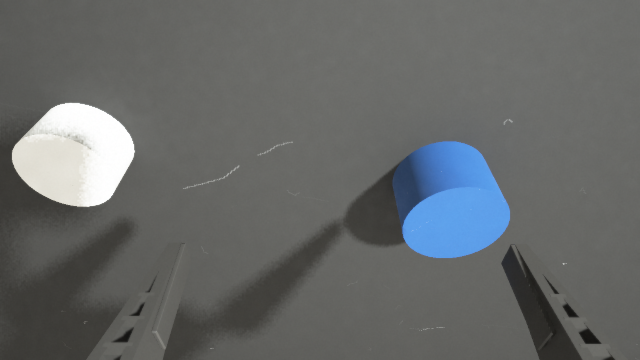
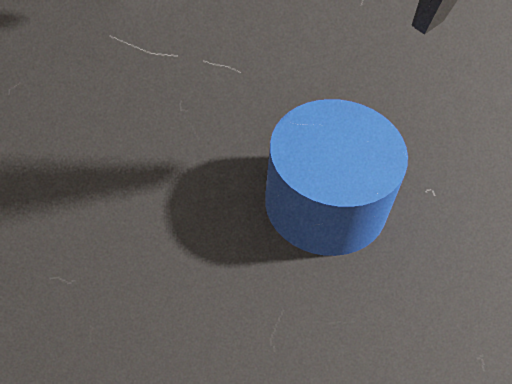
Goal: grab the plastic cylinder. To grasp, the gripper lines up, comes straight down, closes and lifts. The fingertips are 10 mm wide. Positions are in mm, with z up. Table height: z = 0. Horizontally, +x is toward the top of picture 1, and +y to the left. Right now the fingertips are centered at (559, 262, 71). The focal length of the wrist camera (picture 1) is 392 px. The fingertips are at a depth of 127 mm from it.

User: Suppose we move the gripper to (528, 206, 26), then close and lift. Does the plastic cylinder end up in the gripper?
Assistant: Yes.

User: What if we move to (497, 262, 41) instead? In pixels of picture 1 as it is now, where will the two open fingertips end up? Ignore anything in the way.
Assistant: (232, 281) and (443, 282)
